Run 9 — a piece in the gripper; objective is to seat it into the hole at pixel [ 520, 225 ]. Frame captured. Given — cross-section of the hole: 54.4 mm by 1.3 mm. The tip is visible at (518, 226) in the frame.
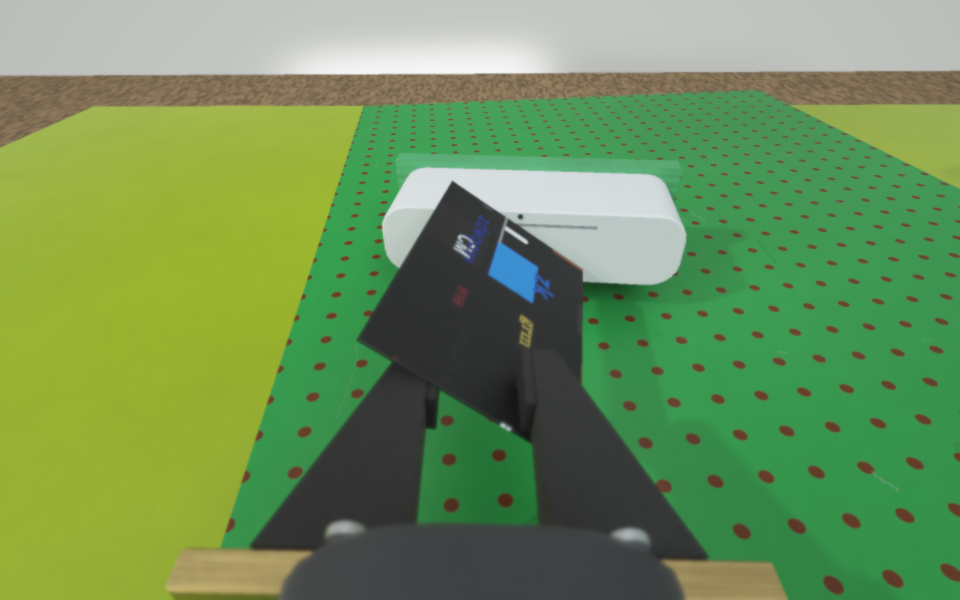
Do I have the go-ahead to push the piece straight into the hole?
Not yet. Swing the piece's tail end 3 deg to the right and 3 deg away from the viewer, pivoting on its tip. Turn it 33 deg anticlockwise, as seen from its tail end. Move the piece 4.7 mm away from the viewer. Then guide it straight in.
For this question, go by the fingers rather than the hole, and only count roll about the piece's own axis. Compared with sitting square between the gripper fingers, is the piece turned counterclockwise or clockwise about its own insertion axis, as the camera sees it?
Clockwise
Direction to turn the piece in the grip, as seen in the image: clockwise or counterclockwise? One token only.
counterclockwise
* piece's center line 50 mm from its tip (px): (498, 309)
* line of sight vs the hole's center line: 28 deg
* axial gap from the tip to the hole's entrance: 10.1 mm
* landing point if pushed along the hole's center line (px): (520, 213)
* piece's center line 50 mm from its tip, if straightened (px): (507, 317)
